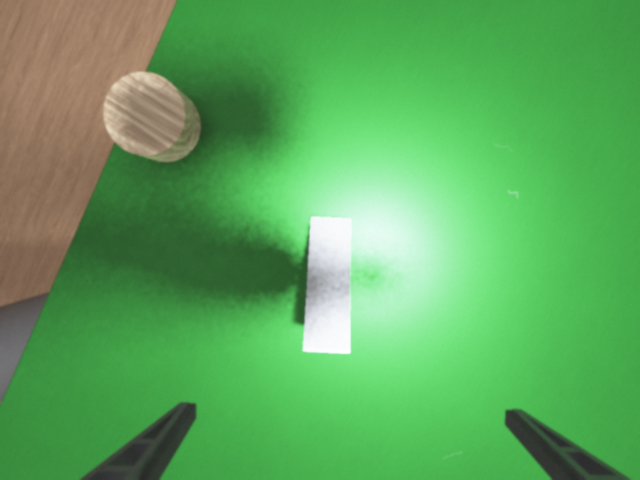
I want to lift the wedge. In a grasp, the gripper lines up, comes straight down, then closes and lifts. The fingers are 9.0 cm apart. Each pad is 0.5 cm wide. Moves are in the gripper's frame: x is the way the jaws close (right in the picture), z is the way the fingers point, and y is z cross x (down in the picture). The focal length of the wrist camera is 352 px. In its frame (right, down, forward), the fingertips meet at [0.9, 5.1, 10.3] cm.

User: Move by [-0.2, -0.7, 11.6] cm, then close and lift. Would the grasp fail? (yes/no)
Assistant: no

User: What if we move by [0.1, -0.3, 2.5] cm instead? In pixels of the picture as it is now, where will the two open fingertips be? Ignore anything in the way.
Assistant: [224, 363] and [471, 368]

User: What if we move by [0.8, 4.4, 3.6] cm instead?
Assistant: [247, 465] and [470, 469]

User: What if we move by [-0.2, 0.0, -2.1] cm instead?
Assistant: [158, 461] and [544, 469]
